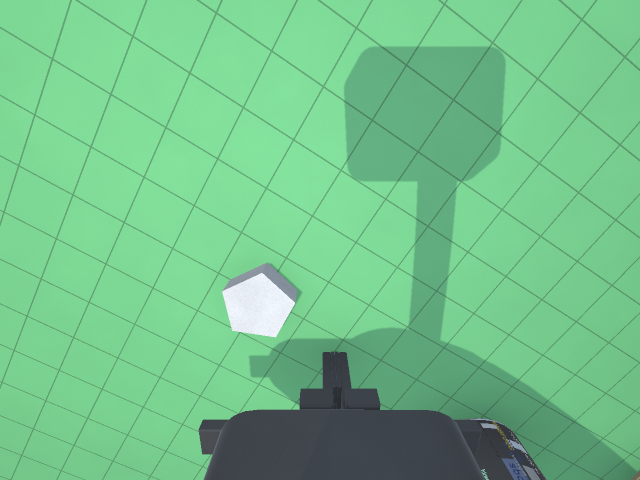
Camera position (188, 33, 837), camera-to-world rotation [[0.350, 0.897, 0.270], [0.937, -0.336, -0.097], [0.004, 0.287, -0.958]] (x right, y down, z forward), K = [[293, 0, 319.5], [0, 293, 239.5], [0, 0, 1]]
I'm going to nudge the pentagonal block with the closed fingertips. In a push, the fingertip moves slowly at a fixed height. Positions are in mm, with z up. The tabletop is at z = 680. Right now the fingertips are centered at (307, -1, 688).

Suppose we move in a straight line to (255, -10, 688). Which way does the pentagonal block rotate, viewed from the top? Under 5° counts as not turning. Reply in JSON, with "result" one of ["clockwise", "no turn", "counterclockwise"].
{"result": "counterclockwise"}

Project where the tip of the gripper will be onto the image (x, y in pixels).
(288, 296)

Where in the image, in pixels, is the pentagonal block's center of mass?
(260, 300)

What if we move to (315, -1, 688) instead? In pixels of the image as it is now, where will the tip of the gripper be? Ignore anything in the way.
(338, 373)

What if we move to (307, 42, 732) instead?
(429, 402)
